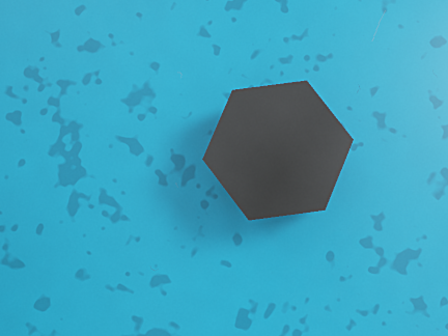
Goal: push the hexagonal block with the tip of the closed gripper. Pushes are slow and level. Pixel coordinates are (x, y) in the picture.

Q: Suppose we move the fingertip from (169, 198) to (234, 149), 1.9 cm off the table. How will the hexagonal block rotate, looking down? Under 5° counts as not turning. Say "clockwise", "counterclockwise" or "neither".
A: clockwise
